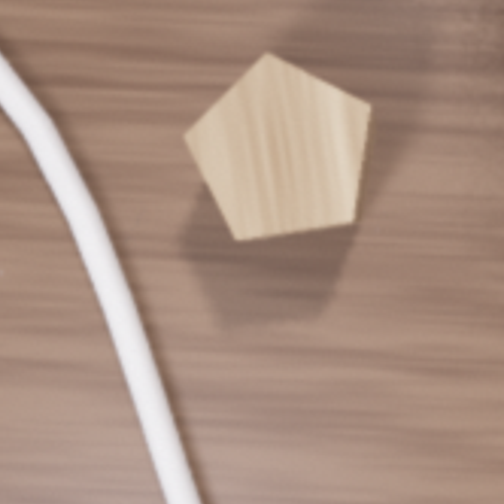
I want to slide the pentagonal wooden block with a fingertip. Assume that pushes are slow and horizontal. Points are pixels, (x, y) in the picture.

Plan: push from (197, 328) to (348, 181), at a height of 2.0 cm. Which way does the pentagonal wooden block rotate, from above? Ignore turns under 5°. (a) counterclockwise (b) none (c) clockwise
a
